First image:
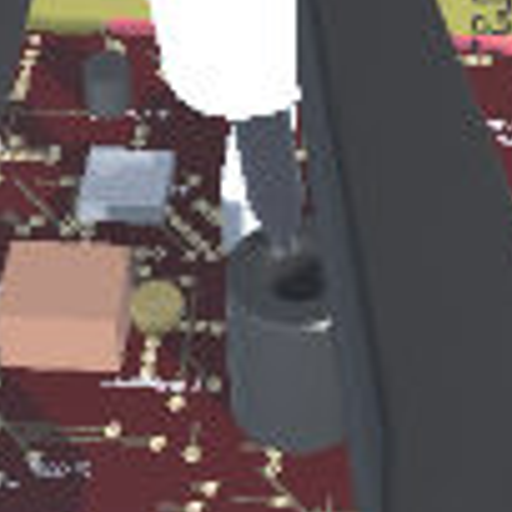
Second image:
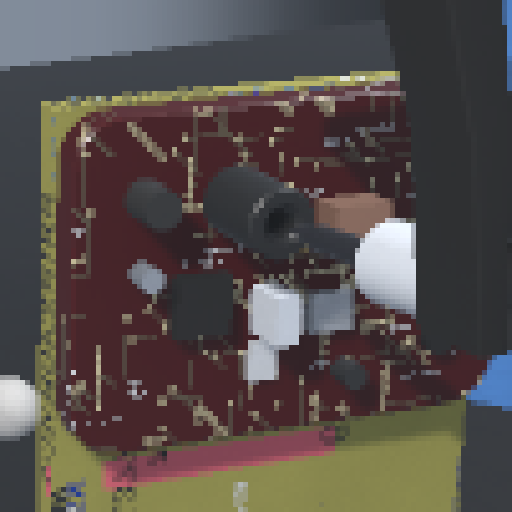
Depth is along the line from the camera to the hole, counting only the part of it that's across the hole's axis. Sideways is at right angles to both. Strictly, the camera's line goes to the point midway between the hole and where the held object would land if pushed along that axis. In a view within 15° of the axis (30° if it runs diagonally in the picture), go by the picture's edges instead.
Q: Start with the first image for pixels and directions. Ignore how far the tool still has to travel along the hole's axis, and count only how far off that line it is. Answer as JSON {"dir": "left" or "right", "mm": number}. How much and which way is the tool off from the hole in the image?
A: {"dir": "left", "mm": 1}

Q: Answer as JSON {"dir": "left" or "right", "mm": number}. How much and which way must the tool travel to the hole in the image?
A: {"dir": "right", "mm": 1}

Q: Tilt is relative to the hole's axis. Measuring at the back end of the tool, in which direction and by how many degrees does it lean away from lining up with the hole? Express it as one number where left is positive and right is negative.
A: +6°

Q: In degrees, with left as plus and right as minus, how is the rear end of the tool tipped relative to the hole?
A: +6°

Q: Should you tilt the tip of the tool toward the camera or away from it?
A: toward
